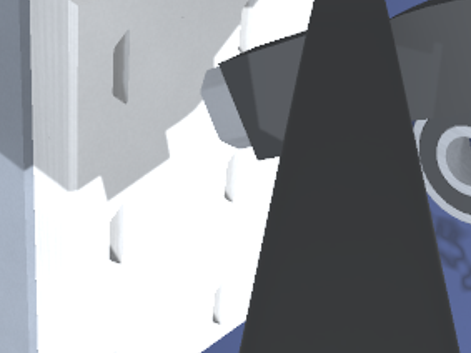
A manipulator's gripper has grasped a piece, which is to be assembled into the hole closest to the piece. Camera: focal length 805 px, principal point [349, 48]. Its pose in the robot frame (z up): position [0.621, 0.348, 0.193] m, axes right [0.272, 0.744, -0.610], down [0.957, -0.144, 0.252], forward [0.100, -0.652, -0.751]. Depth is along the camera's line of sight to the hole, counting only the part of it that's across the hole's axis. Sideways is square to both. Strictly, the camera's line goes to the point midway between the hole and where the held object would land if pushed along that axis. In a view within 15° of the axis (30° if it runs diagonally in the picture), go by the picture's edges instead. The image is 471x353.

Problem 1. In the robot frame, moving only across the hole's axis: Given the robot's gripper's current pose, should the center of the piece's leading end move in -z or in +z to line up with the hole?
+z

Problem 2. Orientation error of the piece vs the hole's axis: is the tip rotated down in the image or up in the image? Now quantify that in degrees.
down, 26 degrees

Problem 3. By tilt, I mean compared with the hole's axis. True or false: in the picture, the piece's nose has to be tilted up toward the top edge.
True

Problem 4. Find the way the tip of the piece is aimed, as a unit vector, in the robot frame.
[0.07, -1.00, 0.00]

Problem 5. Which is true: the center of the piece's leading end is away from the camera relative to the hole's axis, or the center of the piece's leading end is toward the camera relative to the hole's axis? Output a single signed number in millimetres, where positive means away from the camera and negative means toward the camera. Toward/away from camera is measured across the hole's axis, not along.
3.6

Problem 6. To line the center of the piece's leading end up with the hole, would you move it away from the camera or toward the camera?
toward

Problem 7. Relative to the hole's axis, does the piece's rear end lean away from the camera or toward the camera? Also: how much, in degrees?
toward, 24 degrees

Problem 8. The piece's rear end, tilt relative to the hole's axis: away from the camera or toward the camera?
toward

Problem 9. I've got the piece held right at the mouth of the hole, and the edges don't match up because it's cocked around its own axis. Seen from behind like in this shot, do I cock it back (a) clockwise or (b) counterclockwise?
a

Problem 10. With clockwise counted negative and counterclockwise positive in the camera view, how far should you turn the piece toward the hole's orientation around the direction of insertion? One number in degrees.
-3°

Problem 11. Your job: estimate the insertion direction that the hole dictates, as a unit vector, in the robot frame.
[-0.51, -0.86, 0.00]

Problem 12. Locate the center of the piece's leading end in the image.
[216, 113]

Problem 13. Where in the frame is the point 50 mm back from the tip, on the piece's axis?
[421, 60]

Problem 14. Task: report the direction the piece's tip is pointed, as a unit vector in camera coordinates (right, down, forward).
[-0.73, 0.21, 0.65]

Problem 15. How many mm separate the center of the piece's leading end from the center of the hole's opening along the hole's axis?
23.4 mm

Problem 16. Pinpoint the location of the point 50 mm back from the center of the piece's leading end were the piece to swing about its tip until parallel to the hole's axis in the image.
[433, 240]

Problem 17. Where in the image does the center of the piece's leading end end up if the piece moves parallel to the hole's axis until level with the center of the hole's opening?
[137, 67]
